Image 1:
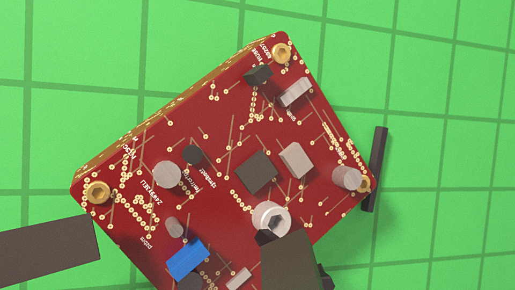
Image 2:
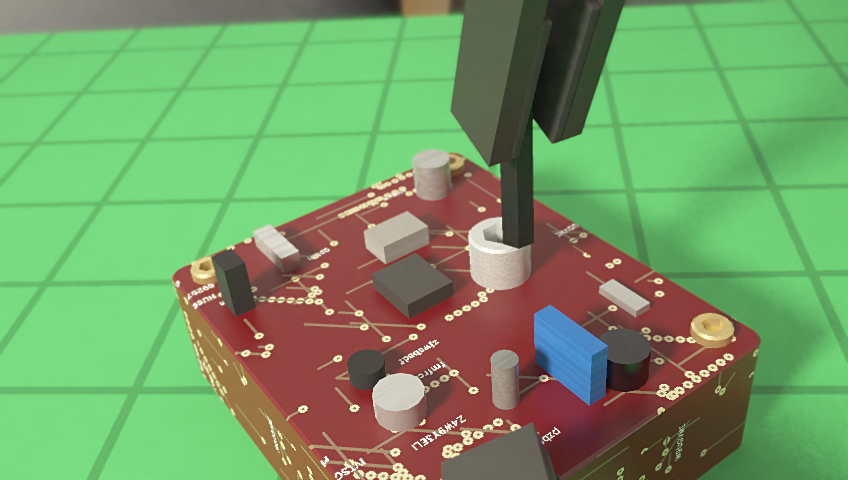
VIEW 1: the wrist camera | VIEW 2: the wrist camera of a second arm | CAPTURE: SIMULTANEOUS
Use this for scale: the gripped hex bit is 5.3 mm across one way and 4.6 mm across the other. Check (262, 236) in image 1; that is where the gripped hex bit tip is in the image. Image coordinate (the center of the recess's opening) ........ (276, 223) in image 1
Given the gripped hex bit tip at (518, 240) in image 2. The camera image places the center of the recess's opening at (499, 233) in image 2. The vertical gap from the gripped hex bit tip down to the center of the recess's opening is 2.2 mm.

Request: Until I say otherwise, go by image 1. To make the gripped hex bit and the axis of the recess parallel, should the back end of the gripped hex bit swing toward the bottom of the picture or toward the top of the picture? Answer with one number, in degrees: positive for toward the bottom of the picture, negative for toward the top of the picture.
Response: 0

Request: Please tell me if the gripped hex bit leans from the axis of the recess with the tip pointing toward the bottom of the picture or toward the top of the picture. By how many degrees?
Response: 0°

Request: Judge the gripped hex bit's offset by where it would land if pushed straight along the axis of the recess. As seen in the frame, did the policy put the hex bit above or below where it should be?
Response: Below

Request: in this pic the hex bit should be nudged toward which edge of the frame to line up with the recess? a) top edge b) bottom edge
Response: a
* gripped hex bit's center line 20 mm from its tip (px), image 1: (295, 263)
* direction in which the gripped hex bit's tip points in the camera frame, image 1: [-0.36, -0.10, 0.93]
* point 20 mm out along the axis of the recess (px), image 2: (494, 117)
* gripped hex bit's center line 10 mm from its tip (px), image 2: (516, 182)
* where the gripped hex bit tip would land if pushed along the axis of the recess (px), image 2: (518, 251)
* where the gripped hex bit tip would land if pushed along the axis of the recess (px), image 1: (259, 234)
